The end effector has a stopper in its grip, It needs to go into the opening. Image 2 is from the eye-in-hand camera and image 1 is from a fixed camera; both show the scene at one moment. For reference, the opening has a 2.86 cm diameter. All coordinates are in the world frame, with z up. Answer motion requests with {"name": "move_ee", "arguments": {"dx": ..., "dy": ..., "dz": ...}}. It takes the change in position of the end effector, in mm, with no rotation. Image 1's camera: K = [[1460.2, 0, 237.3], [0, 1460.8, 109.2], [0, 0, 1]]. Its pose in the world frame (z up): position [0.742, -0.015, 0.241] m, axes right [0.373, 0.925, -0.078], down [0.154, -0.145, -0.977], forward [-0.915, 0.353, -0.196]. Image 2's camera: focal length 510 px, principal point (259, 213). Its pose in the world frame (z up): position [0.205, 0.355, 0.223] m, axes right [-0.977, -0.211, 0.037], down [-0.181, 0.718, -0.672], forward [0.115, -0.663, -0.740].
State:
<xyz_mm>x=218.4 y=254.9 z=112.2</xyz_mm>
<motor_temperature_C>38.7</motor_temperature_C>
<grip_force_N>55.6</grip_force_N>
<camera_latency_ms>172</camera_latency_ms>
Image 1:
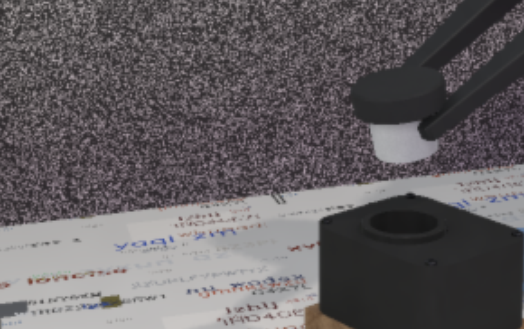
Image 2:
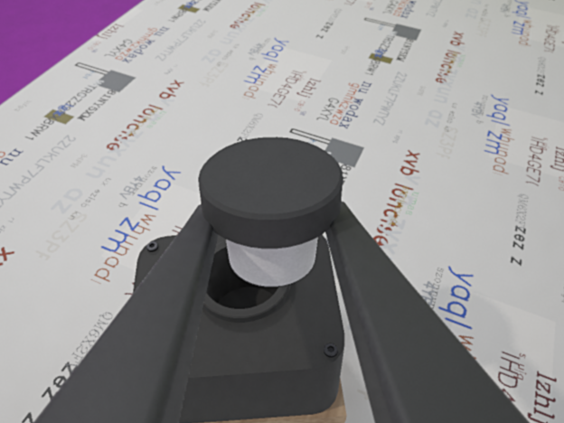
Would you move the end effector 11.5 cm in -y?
{"name": "move_ee", "arguments": {"dx": 0.0, "dy": -115.0, "dz": 0.0}}
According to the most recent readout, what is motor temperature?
38.7 C
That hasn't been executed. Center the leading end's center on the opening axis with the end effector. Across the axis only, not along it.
{"name": "move_ee", "arguments": {"dx": 13.7, "dy": -8.7, "dz": -1.0}}
